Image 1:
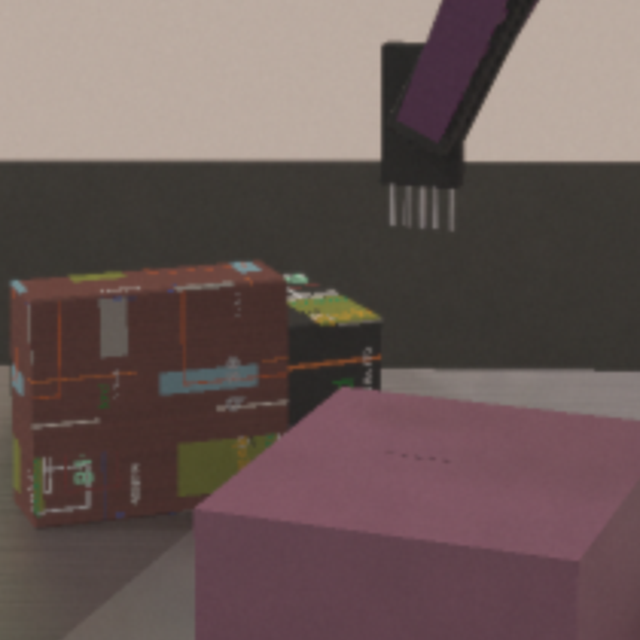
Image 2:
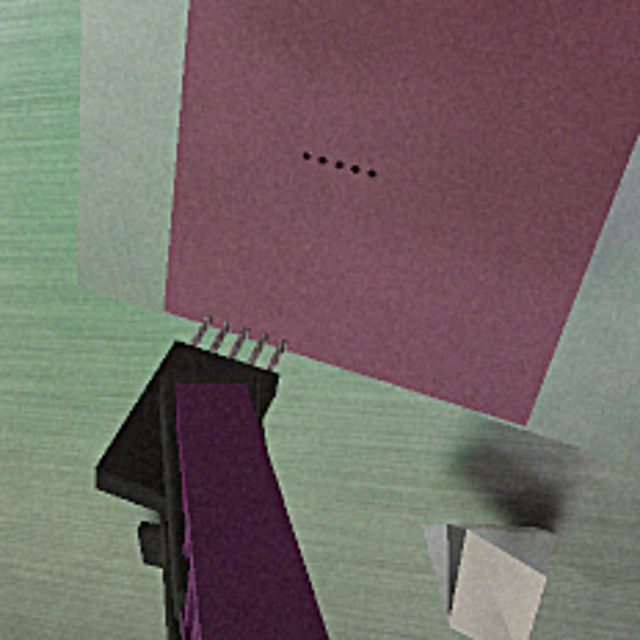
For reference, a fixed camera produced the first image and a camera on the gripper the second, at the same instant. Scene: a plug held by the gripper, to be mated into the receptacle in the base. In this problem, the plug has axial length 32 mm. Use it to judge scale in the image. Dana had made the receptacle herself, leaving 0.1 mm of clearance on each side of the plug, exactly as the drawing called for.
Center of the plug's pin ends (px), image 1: (421, 227)
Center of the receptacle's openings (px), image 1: (418, 456)
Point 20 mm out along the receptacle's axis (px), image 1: (419, 345)
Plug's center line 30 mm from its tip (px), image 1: (422, 53)
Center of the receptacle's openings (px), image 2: (339, 165)
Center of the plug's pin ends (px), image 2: (246, 329)
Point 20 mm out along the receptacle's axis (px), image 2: (297, 239)
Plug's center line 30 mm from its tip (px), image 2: (154, 490)
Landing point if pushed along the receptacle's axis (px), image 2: (339, 165)
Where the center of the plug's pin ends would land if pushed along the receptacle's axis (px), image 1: (419, 456)
